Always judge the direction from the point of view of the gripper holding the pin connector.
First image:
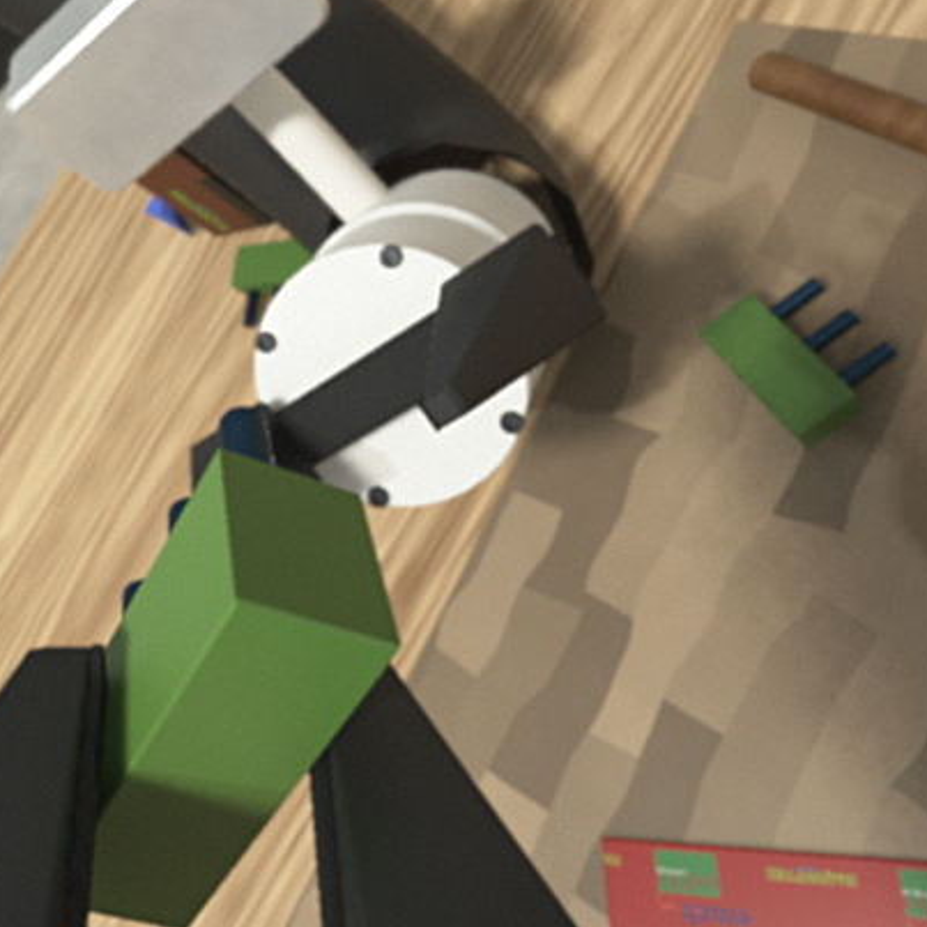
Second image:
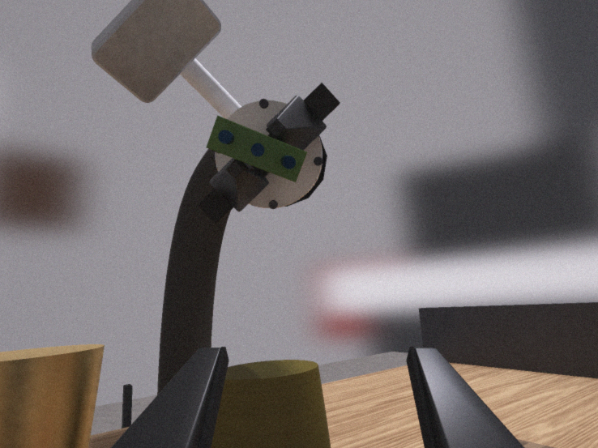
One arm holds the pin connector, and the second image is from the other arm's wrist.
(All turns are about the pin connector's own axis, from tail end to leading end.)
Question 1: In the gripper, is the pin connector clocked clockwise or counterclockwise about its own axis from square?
Clockwise
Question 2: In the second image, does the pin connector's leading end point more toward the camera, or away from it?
Toward
